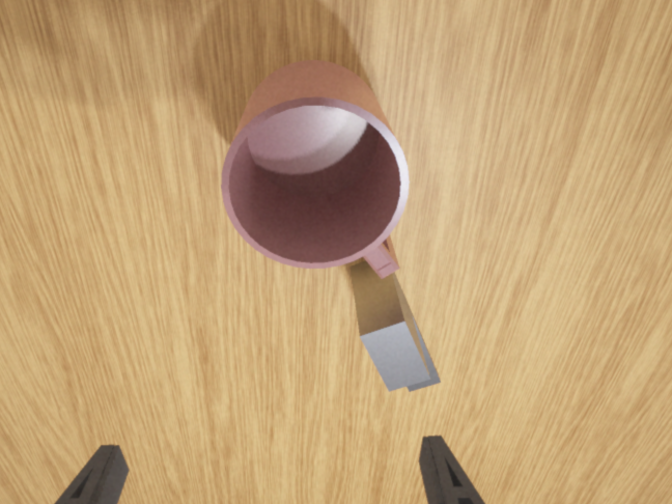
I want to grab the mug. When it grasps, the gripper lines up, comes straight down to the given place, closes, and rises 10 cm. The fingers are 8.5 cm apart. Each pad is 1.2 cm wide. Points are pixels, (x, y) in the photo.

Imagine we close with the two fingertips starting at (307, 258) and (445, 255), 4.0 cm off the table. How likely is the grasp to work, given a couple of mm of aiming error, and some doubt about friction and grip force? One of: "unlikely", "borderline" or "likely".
borderline
